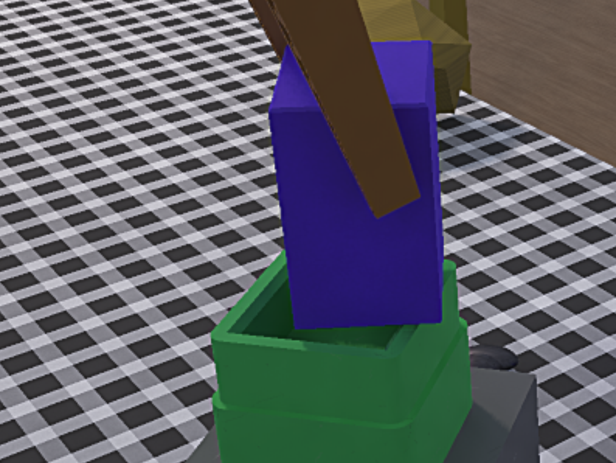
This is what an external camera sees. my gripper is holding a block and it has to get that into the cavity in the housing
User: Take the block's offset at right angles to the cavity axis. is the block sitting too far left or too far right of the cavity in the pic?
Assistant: too far right
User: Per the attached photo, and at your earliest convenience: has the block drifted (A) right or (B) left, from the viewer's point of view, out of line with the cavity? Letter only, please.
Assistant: A
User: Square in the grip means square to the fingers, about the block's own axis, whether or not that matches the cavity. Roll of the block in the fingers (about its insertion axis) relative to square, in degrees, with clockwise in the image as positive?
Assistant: 20°
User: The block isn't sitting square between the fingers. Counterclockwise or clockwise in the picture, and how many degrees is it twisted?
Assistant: Clockwise, 20°
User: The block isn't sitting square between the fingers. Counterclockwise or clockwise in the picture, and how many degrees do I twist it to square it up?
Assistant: Counterclockwise, 20°
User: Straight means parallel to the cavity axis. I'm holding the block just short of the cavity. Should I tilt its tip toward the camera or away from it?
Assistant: Toward the camera.
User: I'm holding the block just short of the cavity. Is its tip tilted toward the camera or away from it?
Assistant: Away from the camera.
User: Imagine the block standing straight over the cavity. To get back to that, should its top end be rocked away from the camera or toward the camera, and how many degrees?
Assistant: Away from the camera, 4 degrees.
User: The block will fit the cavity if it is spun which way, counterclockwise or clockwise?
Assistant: clockwise
